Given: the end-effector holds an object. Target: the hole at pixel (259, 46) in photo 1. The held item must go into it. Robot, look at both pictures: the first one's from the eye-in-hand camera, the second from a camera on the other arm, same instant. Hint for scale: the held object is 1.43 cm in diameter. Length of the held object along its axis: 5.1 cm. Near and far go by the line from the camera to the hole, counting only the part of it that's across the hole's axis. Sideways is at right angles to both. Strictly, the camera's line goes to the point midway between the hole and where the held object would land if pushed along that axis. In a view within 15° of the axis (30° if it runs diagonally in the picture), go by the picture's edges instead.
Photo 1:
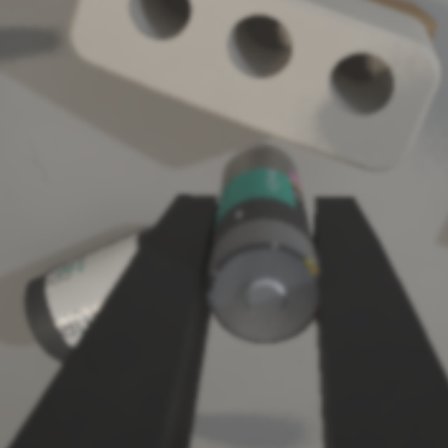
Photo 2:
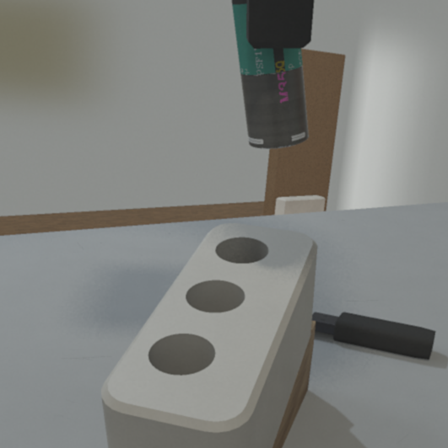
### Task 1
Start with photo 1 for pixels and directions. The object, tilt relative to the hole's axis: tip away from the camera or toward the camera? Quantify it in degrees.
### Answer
away, 10°
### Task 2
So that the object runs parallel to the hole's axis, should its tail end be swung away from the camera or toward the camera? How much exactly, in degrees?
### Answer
away, 10°
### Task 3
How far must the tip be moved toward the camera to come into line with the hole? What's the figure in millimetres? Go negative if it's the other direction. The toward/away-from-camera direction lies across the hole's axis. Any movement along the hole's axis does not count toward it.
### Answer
+13
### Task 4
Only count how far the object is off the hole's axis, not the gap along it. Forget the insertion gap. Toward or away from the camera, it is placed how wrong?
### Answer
Too far away from the camera
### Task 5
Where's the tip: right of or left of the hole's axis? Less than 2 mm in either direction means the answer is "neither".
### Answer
right
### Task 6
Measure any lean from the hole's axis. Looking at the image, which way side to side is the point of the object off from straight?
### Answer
Left
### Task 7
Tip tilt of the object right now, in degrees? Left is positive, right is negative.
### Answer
+5°
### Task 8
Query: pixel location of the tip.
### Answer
(260, 180)
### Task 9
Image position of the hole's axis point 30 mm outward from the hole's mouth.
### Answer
(239, 83)
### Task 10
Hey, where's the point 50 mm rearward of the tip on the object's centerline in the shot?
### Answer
(265, 296)
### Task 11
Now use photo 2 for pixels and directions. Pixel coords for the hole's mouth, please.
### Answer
(215, 295)
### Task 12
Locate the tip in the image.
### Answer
(278, 141)
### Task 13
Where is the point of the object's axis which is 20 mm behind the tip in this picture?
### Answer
(269, 55)
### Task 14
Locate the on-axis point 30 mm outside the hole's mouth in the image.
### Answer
(214, 191)
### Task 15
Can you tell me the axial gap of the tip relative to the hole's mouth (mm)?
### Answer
40 mm
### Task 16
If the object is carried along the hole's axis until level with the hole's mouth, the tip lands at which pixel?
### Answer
(273, 283)
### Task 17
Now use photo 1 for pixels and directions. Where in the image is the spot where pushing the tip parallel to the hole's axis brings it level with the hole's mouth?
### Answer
(282, 111)
